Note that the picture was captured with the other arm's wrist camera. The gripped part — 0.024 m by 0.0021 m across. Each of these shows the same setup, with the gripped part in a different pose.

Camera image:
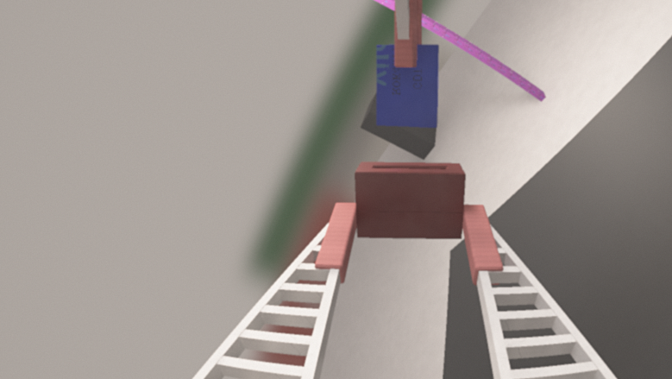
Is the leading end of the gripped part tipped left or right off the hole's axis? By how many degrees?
0°
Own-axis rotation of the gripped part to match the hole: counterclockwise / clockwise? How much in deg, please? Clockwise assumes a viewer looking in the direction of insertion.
Counterclockwise, 11°
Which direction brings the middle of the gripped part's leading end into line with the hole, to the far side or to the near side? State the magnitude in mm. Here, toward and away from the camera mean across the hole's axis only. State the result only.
Near side, 19 mm
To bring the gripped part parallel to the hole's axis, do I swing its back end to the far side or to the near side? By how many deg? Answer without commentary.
0°
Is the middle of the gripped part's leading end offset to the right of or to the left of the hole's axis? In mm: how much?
Left, 1 mm
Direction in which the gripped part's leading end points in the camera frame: [-0.01, 0.95, 0.32]

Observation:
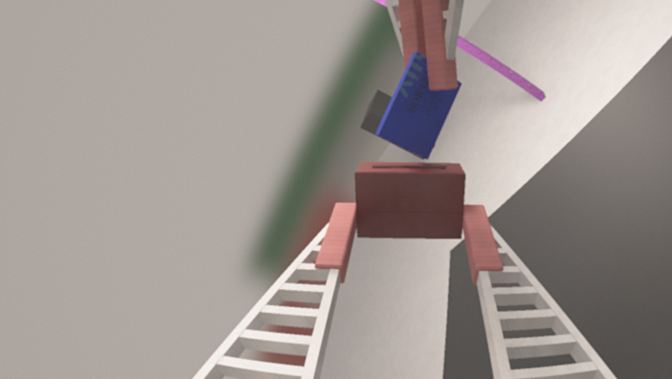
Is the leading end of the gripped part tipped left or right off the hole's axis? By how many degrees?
Left, 24°
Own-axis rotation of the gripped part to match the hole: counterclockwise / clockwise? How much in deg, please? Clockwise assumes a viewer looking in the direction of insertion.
Clockwise, 36°
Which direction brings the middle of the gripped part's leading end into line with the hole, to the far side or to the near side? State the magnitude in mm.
Near side, 3 mm
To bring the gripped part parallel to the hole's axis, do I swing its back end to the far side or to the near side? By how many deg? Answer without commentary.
Near side, 14°
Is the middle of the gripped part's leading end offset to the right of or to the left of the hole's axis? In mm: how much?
Left, 3 mm
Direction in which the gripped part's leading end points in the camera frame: [-0.41, 0.91, 0.08]

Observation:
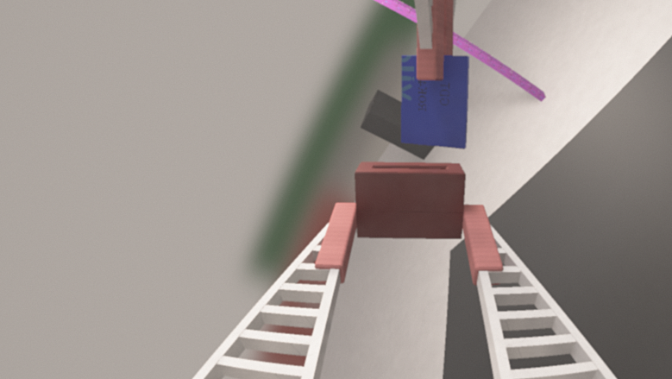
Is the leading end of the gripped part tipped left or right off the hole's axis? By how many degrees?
0°
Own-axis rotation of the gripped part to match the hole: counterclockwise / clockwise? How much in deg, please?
Counterclockwise, 23°
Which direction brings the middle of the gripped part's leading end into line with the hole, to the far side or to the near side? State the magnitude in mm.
Near side, 6 mm
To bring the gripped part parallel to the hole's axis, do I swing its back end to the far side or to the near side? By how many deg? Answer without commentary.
Far side, 2°
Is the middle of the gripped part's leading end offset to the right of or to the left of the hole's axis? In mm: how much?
Right, 8 mm
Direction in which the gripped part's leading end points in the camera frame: [0.00, 0.94, 0.35]

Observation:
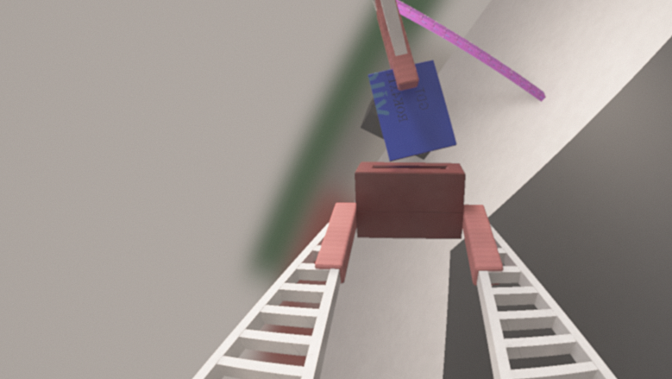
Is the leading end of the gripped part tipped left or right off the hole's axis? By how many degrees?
Right, 15°
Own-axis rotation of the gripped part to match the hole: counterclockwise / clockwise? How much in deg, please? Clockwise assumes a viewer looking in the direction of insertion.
Clockwise, 4°
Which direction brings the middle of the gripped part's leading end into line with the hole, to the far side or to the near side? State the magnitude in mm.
0 mm
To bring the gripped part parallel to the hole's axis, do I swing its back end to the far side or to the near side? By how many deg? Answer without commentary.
Near side, 17°
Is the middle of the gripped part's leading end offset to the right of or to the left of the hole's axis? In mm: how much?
Right, 4 mm
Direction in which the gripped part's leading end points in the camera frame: [0.25, 0.97, 0.01]
